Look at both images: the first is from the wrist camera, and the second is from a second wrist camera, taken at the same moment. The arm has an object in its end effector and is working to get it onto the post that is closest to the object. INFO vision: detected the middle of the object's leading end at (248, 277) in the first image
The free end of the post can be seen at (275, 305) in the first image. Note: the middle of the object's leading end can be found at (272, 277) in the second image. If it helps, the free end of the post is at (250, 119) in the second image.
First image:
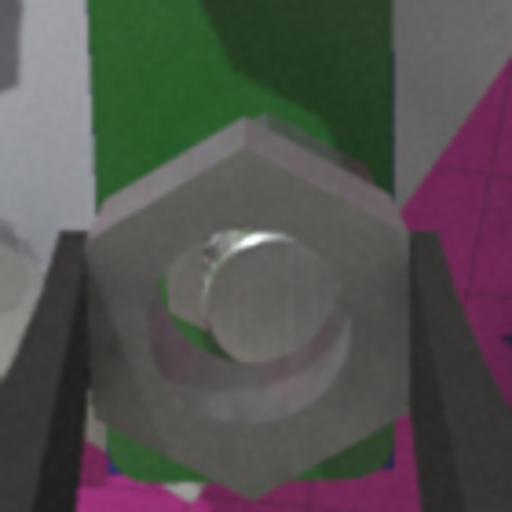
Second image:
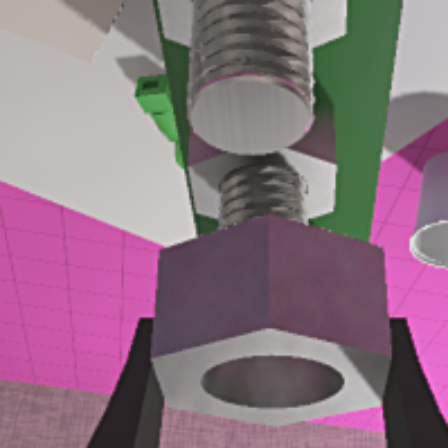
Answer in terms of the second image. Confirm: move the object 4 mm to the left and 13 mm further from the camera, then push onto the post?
No. That move goes the wrong way. Move the object 4 mm to the left and 13 mm nearer to the camera. Then guide it straight on.
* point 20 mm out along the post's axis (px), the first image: (277, 350)
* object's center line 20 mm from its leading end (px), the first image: (248, 326)
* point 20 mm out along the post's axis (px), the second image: (248, 211)
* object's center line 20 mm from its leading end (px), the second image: (272, 381)
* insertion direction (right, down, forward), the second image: [0.00, -0.86, 0.51]
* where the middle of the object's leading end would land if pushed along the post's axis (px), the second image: (272, 160)
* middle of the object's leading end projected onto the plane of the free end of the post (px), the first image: (248, 227)
